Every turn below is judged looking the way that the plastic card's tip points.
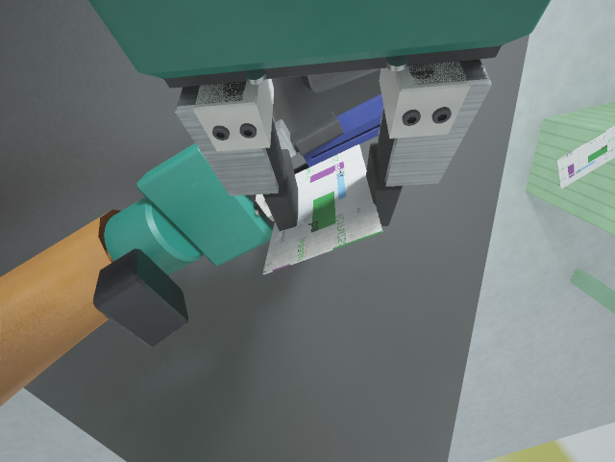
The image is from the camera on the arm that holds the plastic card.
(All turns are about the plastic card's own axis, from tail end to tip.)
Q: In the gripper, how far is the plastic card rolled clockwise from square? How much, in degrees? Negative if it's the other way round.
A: -23
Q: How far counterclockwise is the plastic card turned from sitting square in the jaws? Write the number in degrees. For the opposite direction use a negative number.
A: 23
